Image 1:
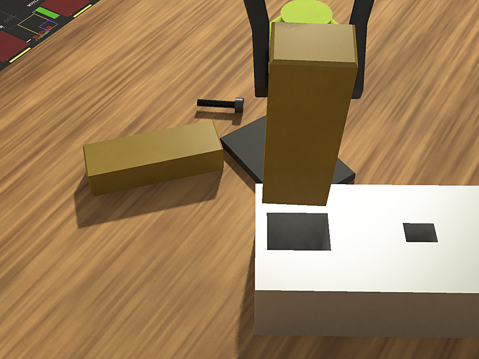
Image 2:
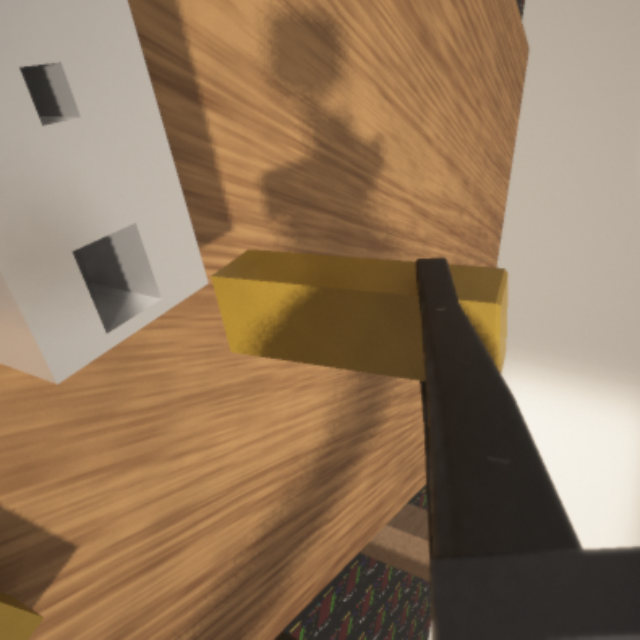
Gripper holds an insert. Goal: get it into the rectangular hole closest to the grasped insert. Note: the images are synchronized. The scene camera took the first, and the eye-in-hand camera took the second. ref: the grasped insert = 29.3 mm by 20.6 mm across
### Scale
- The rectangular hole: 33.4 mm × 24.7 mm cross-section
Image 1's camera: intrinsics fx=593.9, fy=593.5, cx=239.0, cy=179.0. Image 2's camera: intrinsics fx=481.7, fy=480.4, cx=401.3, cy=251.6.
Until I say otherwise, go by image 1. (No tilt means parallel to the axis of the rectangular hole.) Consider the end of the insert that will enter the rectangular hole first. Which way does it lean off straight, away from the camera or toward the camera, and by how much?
Away from the camera, 6°
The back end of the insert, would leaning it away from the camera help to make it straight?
Yes
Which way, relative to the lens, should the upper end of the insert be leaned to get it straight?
Away from the lens
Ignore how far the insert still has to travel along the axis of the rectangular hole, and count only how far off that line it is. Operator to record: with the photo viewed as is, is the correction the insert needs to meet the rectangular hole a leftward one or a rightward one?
Rightward
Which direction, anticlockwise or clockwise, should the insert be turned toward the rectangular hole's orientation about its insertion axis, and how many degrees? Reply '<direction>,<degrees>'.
anticlockwise,2
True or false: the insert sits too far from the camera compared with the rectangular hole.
False
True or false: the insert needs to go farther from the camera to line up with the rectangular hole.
True
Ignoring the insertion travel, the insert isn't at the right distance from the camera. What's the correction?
Move it farther from the camera.
